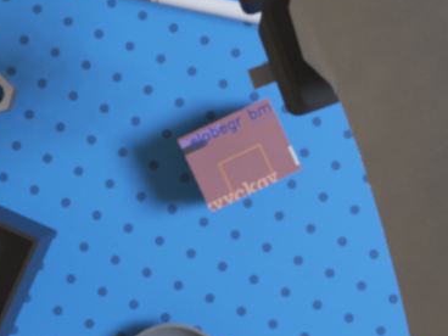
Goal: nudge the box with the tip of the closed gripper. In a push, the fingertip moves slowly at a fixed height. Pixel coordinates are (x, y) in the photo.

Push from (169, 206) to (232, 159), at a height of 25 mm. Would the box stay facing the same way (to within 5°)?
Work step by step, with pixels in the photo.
In the photo, it goes mostly right.
The center of mass is at (239, 153).
The push's line passes through the center of mass.
Pushing right, through the center of mass, slides it with almost no turn.
Answer: Yes.
